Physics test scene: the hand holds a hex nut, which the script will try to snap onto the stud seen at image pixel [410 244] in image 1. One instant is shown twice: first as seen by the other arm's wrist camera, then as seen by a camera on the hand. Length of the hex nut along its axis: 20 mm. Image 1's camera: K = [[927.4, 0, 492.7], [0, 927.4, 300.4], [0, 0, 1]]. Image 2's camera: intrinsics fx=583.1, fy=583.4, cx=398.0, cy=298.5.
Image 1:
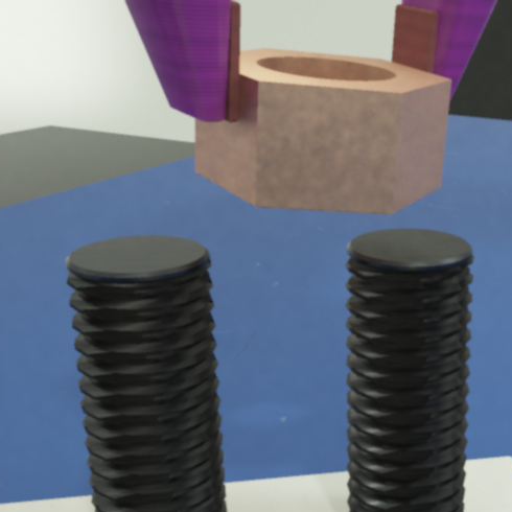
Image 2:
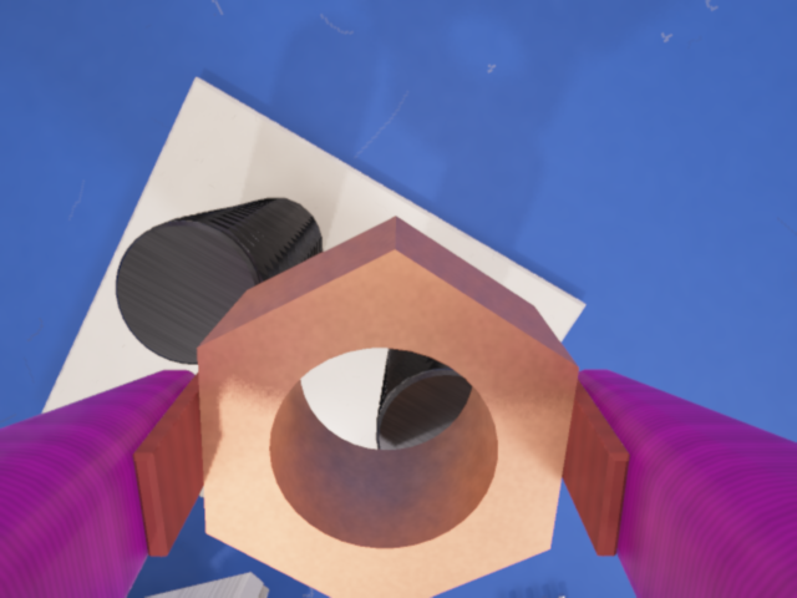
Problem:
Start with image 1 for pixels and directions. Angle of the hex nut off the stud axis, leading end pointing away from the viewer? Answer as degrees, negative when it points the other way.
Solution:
2
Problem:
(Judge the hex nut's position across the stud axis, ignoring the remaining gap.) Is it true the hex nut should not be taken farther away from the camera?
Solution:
Yes
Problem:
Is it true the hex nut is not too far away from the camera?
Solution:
No
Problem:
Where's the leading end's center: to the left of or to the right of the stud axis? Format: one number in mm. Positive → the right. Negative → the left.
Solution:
-16
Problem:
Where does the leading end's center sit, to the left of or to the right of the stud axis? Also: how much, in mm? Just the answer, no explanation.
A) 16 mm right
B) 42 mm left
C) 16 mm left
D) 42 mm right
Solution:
C
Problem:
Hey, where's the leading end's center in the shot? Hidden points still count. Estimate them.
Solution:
(321, 181)
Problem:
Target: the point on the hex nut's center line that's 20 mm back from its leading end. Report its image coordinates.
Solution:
(327, 70)
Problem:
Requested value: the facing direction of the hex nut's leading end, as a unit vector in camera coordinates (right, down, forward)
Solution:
[-0.12, 0.92, 0.36]
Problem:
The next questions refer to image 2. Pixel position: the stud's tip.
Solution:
(446, 438)
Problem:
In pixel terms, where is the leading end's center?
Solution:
(387, 373)
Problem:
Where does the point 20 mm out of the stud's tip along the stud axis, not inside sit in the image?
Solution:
(453, 510)
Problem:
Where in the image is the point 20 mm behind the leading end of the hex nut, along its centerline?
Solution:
(383, 452)
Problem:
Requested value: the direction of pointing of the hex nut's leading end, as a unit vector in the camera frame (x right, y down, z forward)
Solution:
[0.00, -0.30, 0.95]
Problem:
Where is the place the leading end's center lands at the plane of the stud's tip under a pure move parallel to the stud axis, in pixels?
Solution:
(390, 350)
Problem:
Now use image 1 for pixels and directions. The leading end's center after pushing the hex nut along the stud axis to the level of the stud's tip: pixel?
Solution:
(322, 234)
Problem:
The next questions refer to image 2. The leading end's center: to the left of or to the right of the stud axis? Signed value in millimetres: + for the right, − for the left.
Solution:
-9
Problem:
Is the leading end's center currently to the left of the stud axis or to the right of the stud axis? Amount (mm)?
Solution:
left, 9 mm
